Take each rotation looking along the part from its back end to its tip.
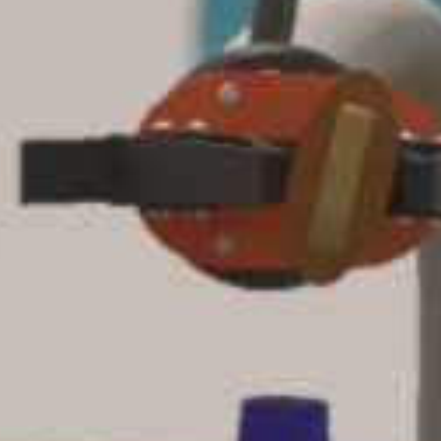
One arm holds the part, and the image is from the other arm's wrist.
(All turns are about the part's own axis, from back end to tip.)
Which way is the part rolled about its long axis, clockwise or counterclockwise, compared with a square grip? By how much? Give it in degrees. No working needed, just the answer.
counterclockwise, 10 deg
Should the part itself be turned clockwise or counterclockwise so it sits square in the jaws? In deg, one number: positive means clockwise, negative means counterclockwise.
10
